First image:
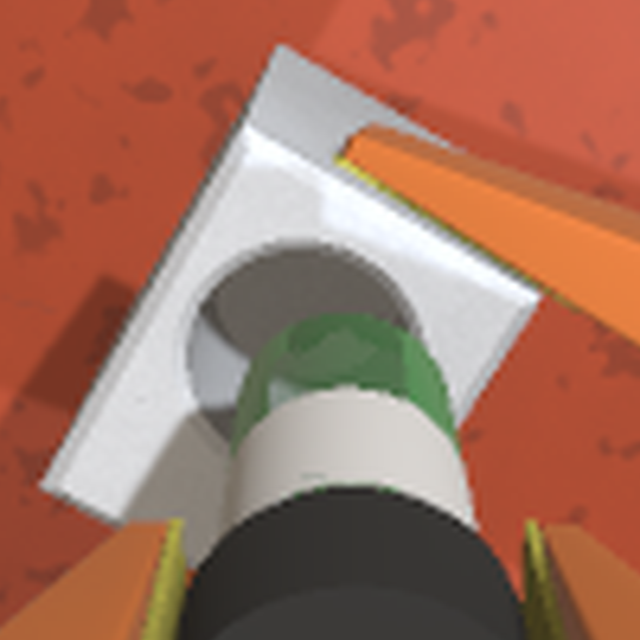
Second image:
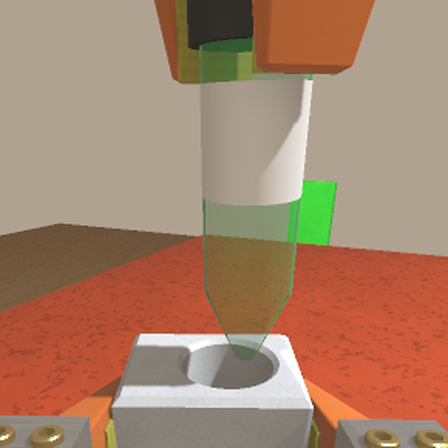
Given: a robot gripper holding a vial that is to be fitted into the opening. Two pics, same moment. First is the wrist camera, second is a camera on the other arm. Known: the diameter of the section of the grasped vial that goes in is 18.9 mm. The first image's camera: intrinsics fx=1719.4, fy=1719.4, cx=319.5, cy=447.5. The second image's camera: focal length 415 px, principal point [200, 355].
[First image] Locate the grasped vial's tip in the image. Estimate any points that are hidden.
[341, 353]
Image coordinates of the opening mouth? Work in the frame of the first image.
[299, 364]
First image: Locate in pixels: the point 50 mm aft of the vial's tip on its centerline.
[348, 580]
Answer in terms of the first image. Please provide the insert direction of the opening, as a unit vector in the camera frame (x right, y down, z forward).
[0.03, -0.33, 0.94]
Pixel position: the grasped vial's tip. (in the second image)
[245, 355]
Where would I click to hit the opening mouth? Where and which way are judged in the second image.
[227, 360]
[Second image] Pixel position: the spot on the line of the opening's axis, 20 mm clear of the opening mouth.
[230, 283]
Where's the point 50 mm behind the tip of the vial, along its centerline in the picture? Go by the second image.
[254, 113]
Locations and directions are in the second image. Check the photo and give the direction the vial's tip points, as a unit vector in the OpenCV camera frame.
[0.02, 0.85, 0.52]
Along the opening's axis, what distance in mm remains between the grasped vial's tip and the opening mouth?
3.0 mm
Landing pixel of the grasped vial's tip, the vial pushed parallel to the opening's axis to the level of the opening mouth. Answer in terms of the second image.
[244, 366]
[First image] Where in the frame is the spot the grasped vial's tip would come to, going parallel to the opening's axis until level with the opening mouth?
[342, 345]
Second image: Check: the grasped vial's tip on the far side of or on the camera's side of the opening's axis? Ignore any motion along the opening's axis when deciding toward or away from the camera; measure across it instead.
camera's side
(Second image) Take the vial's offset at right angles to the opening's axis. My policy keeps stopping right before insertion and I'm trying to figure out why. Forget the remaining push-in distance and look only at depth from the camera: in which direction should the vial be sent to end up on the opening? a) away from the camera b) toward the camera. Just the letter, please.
a
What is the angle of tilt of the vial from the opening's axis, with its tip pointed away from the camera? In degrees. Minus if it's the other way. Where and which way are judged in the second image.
+2
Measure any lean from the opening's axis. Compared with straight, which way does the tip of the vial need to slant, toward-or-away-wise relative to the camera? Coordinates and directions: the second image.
Toward the camera
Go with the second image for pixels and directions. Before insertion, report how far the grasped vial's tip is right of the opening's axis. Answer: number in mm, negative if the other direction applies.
+4.1
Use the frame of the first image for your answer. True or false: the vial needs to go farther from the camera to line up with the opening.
True
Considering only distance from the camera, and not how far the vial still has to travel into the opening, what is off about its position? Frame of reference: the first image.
It is too close to the camera
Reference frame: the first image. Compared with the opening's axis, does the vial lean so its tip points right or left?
left
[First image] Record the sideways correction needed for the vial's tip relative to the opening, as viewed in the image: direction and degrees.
Right, 2°
